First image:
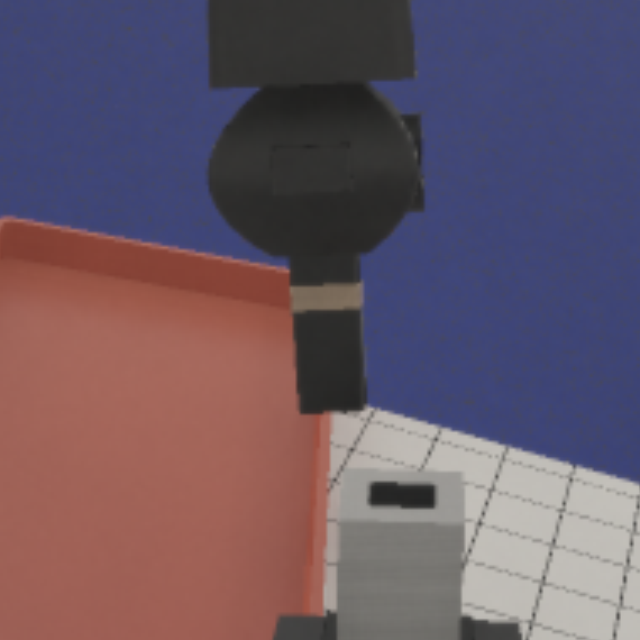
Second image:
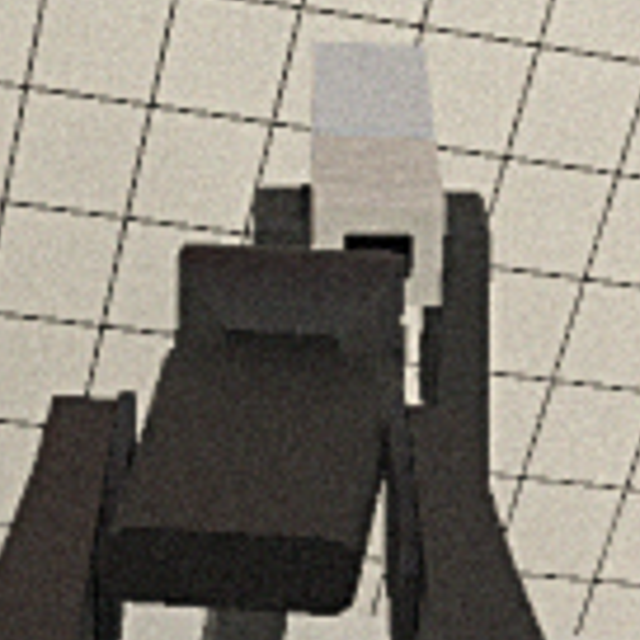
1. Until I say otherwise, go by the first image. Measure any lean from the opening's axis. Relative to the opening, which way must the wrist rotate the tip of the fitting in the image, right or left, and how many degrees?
Left, 4 degrees

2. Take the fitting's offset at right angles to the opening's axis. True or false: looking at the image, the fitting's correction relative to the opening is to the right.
True

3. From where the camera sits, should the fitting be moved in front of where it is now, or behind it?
in front

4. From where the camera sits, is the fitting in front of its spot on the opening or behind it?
behind

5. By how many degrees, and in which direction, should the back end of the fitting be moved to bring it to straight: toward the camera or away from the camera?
13°, toward the camera
